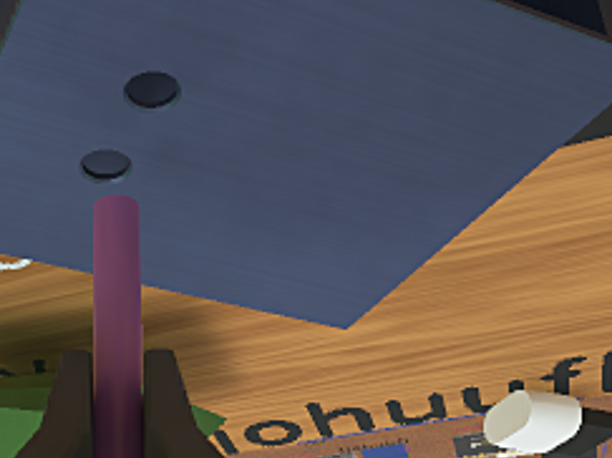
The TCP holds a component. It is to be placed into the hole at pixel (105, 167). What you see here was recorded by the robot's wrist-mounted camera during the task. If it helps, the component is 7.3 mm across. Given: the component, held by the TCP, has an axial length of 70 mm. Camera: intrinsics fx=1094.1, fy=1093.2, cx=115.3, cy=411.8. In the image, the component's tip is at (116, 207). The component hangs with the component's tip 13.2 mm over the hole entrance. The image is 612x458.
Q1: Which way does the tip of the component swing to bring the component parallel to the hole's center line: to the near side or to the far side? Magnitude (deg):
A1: Far side, 5 deg

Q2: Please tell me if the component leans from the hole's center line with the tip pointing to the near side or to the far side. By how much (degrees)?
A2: Near side, 5 deg

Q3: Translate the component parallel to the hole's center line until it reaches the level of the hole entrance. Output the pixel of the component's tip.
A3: (115, 141)

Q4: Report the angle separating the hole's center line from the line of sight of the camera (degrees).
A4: 51 deg

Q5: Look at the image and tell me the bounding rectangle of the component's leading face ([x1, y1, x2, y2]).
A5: [92, 194, 139, 219]

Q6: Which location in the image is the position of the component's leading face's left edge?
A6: (92, 207)

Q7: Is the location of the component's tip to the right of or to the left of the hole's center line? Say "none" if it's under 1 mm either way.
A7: Right

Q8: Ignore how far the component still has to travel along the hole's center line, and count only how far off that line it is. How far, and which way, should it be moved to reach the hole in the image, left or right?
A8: 1.6 mm left

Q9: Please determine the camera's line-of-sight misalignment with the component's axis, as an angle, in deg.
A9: 58 deg

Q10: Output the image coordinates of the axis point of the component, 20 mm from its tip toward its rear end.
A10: (117, 323)

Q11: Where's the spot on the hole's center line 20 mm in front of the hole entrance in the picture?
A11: (106, 267)

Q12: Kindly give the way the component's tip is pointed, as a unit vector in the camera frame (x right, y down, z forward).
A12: [-0.01, -0.93, 0.36]

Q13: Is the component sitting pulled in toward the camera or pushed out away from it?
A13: Pulled in toward the camera, 6.6 mm.
